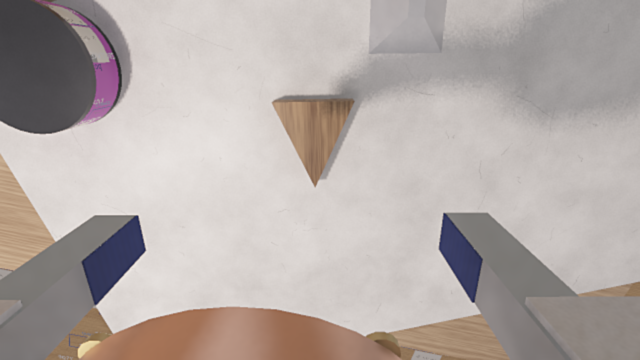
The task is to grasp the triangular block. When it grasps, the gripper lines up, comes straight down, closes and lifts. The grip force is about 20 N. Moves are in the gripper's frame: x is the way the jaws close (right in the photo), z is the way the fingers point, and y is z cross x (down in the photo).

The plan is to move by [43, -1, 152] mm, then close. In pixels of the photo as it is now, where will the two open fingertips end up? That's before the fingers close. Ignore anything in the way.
[299, 132] and [428, 131]

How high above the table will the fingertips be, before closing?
7 mm

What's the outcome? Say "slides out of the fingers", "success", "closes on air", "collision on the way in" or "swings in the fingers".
collision on the way in

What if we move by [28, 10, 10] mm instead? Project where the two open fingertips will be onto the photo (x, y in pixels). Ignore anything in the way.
[236, 242] and [502, 241]

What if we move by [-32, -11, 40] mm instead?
[112, 165] and [338, 163]

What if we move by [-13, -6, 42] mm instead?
[158, 174] and [379, 172]

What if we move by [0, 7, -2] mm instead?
[144, 255] and [439, 253]

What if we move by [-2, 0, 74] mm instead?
[208, 165] and [390, 164]

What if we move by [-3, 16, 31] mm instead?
[179, 230] and [405, 229]

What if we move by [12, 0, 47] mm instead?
[220, 182] and [431, 181]

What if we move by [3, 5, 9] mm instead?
[167, 233] and [438, 231]
